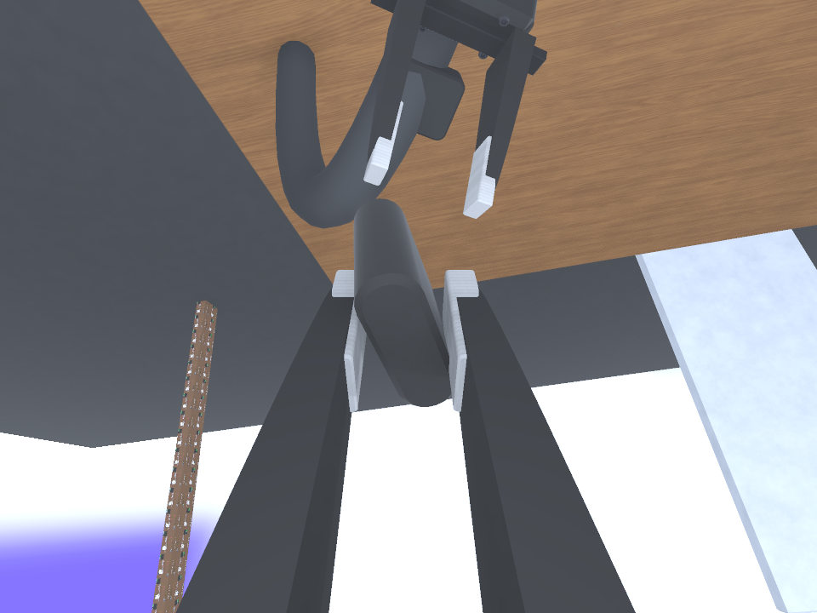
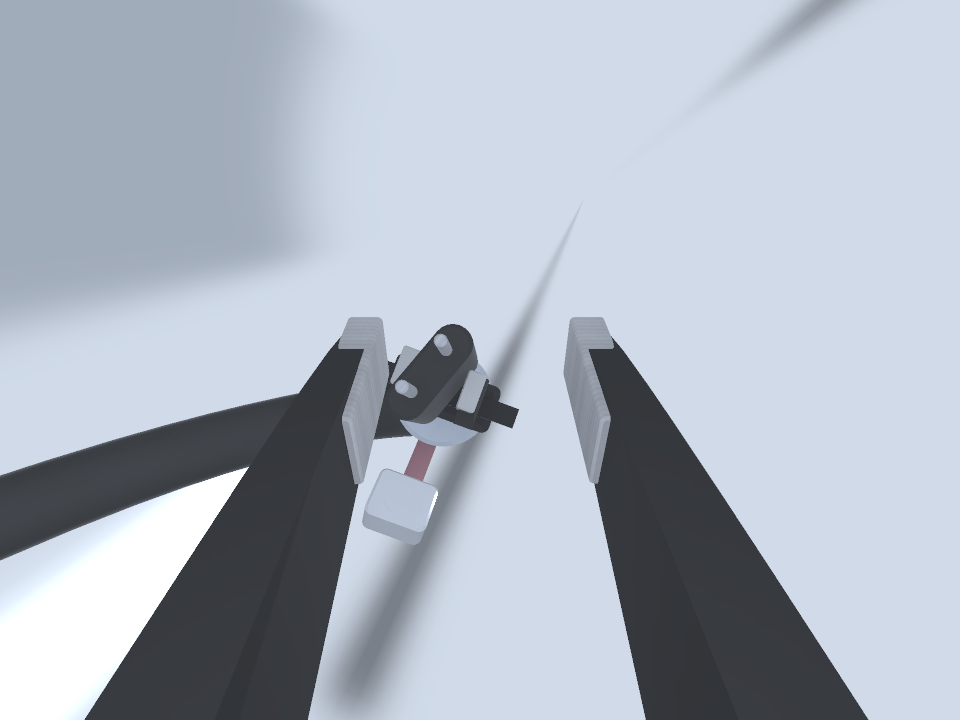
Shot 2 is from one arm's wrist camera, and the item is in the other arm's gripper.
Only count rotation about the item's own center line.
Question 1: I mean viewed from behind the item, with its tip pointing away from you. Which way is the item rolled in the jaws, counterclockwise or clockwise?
counterclockwise

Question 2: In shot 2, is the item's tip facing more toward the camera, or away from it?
toward

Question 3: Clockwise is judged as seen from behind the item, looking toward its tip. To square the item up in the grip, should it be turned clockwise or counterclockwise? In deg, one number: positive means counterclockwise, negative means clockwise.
-19

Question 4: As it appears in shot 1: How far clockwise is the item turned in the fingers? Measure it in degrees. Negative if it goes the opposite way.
-19
